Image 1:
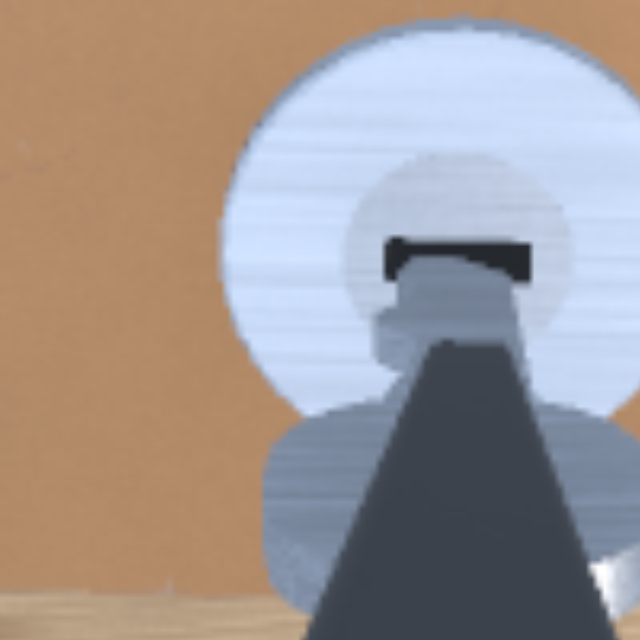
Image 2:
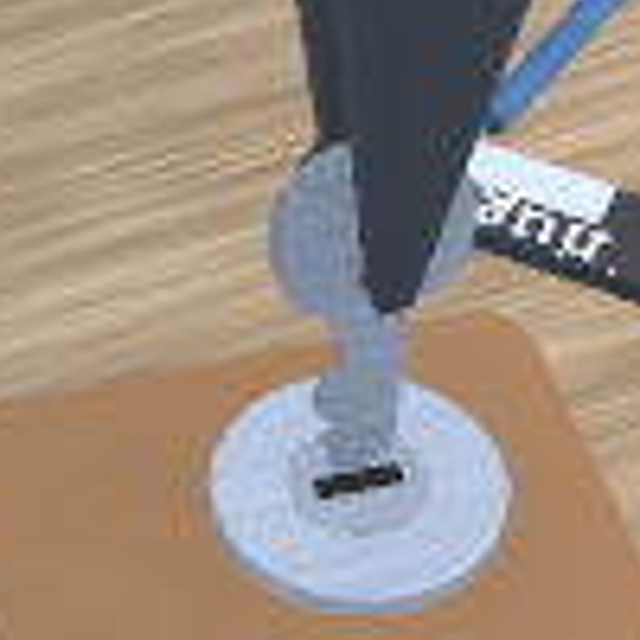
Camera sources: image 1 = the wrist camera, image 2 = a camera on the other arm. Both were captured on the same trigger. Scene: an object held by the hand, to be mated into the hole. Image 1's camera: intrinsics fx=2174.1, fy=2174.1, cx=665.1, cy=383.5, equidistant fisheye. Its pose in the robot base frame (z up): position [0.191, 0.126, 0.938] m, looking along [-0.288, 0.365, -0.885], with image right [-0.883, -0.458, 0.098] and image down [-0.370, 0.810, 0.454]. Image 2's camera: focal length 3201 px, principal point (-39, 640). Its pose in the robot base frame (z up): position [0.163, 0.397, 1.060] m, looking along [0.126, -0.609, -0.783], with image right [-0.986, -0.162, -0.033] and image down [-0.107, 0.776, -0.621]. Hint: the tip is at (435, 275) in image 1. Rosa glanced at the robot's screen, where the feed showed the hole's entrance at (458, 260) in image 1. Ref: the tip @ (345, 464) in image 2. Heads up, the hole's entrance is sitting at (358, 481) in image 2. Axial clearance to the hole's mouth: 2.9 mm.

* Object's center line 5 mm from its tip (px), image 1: (438, 306)
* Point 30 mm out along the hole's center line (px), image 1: (466, 494)
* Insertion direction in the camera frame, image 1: [-0.10, -0.45, 0.89]
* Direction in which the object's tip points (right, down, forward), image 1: [-0.14, -0.41, 0.90]
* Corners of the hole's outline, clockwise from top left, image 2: (310, 479), (397, 461), (406, 482), (319, 500)
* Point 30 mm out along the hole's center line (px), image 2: (378, 274)
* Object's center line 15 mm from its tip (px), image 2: (357, 357)
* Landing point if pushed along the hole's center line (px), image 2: (343, 482)
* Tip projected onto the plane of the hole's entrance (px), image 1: (435, 257)
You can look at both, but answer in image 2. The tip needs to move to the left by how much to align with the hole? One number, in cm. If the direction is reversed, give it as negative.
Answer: -0.15
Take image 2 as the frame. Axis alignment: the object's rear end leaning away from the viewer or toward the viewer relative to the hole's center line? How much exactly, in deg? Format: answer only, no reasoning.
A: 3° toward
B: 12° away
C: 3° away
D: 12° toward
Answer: C
